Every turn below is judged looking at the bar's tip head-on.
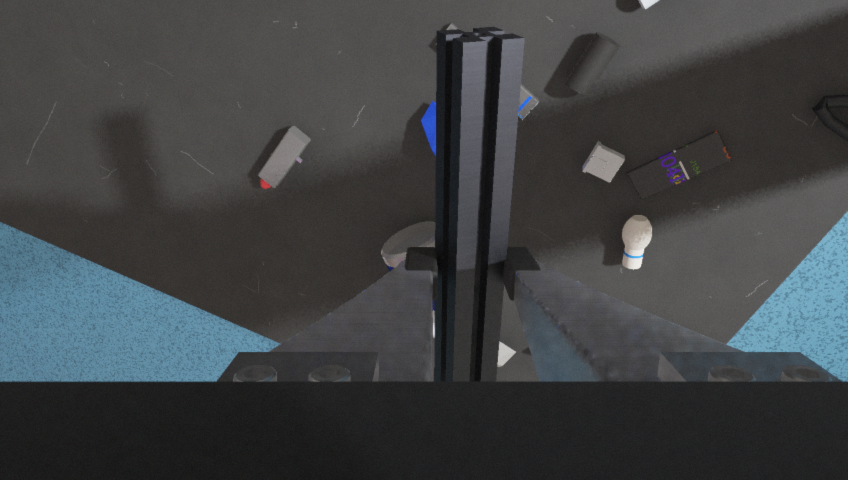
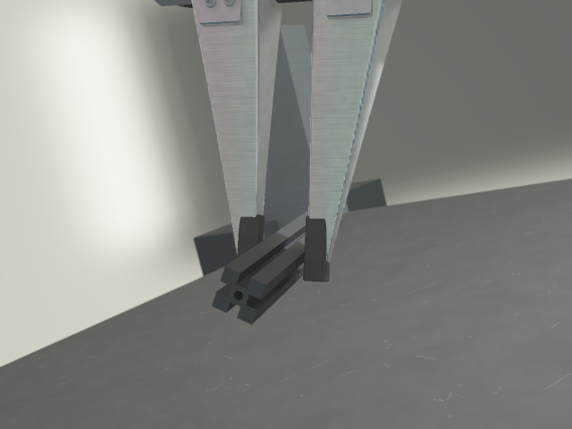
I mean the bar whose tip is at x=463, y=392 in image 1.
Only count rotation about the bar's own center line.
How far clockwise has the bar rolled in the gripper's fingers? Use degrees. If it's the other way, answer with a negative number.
22
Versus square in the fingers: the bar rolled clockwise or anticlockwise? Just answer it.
clockwise
